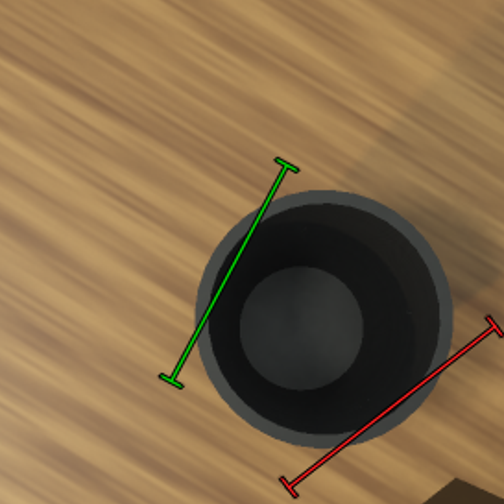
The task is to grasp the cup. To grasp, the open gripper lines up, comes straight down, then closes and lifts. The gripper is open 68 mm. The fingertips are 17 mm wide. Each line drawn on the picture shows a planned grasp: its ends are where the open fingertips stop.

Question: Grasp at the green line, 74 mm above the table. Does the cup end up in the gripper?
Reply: No
